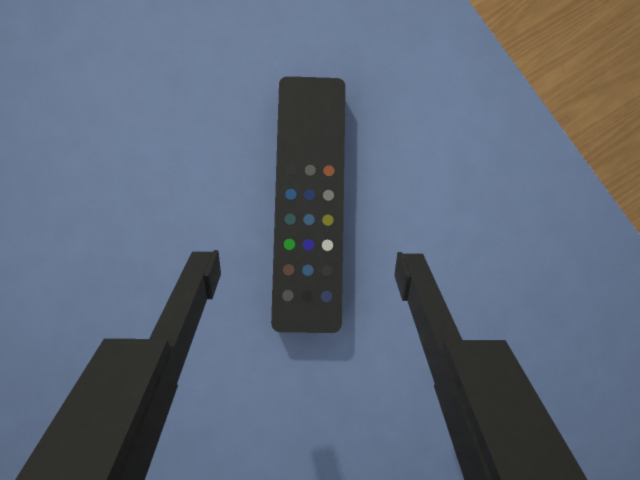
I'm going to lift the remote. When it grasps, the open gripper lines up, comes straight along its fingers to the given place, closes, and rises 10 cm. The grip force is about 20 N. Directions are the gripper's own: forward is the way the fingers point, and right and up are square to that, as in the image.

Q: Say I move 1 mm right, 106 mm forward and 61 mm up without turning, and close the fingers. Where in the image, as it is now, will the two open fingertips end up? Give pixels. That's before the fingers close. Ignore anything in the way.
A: (247, 75) and (376, 78)

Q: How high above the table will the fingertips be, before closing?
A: 45 mm

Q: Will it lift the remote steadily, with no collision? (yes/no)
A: no
